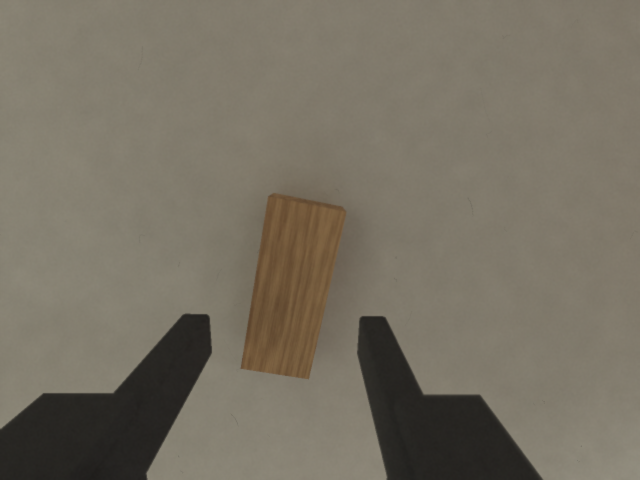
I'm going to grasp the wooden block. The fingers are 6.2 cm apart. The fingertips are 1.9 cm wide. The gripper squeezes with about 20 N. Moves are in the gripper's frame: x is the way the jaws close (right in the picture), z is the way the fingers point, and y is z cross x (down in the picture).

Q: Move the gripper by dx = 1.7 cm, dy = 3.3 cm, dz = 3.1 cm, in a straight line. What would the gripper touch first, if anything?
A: The wooden block
